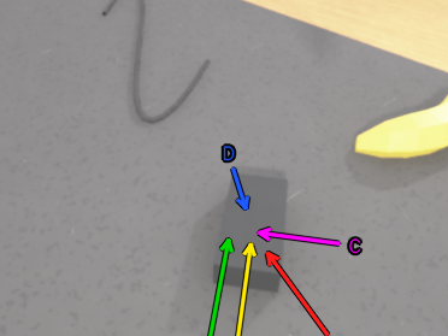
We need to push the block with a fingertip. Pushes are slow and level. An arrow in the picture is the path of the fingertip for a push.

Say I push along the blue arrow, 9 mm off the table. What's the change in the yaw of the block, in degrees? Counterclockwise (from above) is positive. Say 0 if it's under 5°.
0
